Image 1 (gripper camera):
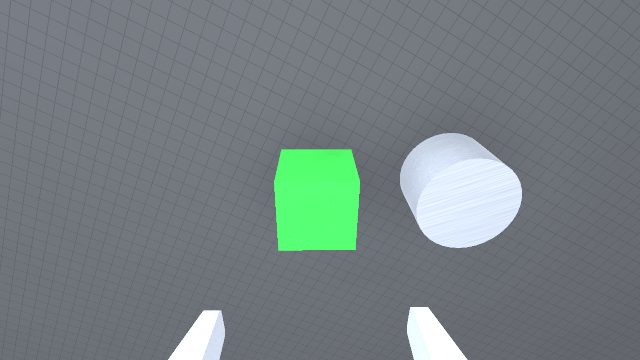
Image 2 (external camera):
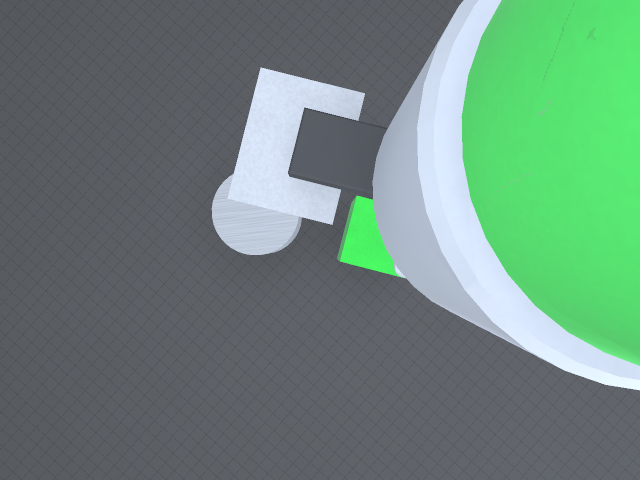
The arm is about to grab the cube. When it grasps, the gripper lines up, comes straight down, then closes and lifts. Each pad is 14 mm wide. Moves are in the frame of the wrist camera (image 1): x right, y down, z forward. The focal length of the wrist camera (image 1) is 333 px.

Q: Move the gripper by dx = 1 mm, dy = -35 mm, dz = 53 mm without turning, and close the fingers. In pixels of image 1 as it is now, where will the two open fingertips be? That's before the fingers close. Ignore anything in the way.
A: (253, 212) and (384, 211)

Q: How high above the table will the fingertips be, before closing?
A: 36 mm

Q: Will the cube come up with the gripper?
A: Yes.
